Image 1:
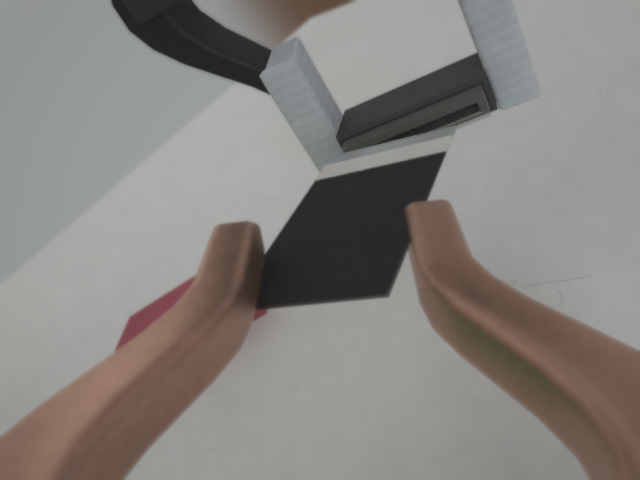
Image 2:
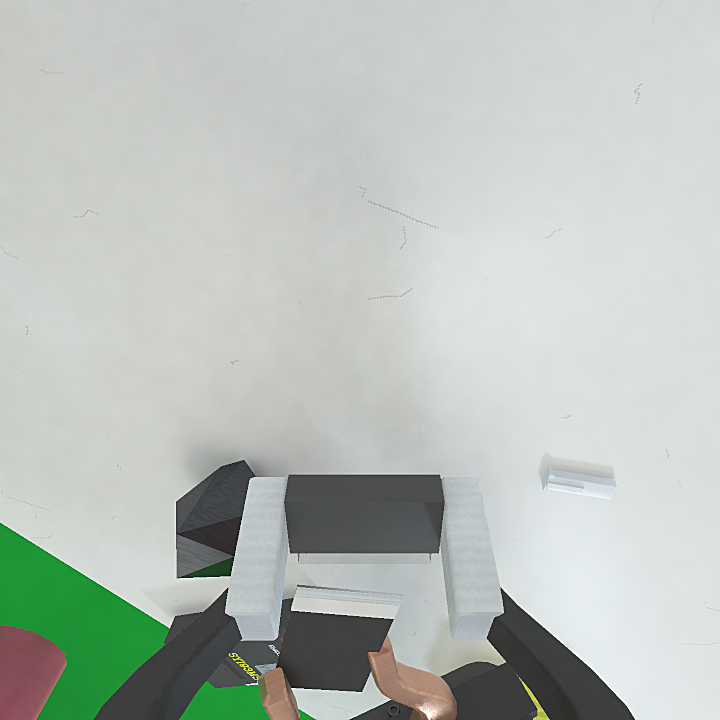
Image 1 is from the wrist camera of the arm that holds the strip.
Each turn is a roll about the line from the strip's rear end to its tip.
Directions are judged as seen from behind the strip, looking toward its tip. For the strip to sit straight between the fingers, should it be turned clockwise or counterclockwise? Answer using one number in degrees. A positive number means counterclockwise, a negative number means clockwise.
-18

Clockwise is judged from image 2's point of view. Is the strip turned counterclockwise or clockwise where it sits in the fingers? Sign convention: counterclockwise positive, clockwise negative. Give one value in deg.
-18

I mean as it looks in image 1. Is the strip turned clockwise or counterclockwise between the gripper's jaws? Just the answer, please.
Counterclockwise

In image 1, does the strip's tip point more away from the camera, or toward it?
Away
